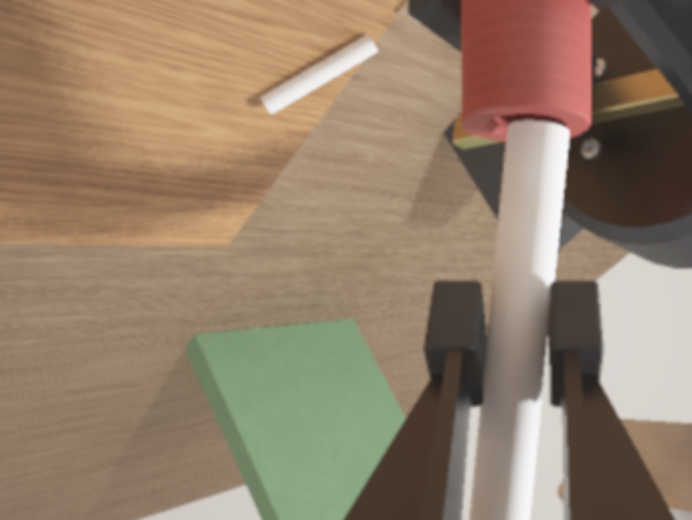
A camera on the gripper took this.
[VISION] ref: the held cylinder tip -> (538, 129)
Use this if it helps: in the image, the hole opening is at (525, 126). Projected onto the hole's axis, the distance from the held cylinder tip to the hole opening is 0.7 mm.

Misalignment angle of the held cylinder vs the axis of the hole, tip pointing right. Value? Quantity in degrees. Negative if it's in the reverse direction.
6

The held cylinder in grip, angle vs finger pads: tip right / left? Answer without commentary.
right

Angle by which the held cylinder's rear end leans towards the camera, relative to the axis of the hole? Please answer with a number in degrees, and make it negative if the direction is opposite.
-1

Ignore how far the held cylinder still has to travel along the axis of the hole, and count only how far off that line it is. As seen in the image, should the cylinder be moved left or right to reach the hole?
Left
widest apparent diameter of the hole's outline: 69 px
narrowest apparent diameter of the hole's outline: 20 px
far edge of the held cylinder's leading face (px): (538, 137)
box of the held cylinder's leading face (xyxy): [508, 120, 568, 138]
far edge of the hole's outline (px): (526, 136)
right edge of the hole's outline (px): (560, 126)
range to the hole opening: 12.3 cm
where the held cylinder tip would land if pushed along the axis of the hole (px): (538, 126)
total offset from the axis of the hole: 2.3 mm
